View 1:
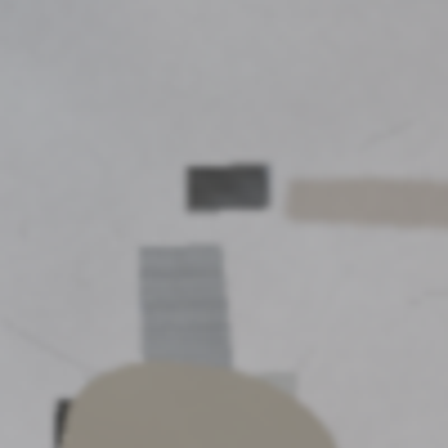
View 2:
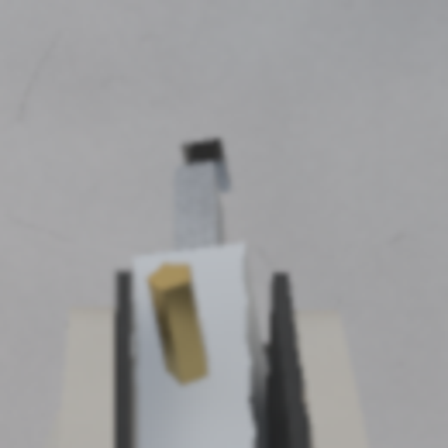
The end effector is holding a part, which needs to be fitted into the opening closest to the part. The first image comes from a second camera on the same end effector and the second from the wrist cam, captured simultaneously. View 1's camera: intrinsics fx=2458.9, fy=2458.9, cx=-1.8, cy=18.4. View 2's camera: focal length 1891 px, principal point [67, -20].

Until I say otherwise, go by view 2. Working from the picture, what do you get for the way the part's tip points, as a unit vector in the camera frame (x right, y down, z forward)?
[0.05, -0.46, 0.89]
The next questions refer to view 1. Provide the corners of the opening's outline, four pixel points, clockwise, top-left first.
[184, 166], [270, 162], [272, 209], [186, 213]
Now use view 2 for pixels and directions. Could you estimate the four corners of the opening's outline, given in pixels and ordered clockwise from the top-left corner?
[180, 144], [221, 137], [232, 191], [192, 197]
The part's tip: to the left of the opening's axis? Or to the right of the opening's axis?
left
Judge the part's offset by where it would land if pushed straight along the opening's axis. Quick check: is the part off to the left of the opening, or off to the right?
It's off to the left.
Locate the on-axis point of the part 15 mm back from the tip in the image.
[201, 307]
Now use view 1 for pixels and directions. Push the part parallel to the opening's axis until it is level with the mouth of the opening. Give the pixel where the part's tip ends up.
[175, 194]
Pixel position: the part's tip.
[180, 265]
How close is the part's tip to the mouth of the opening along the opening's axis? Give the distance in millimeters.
8.1 mm
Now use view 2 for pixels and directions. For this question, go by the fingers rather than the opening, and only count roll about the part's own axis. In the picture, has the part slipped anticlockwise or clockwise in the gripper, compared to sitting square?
anticlockwise
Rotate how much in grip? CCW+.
-10.5°
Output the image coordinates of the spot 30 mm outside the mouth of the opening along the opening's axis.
[222, 406]
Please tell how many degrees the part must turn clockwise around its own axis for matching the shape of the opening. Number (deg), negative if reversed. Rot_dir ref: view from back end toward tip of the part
-1.6
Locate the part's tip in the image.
[199, 189]
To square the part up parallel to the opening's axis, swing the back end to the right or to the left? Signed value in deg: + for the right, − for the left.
1.4
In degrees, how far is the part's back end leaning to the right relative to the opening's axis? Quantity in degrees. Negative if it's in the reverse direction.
-1.4
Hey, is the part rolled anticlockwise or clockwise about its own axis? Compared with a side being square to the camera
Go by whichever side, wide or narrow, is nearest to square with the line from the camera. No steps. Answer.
anticlockwise
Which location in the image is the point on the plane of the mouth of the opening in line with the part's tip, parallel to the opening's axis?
[195, 134]
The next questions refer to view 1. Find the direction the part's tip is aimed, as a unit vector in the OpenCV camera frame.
[0.03, -0.47, 0.88]
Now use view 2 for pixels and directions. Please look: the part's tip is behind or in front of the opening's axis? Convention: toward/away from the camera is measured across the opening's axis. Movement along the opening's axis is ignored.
in front
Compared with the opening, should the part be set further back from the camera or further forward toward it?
Further back
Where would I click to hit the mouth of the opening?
[206, 167]
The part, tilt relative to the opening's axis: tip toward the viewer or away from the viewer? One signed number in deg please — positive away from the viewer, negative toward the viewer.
-0.1
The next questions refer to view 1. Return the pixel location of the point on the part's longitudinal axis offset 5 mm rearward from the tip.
[183, 314]
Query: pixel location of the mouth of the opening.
[228, 188]
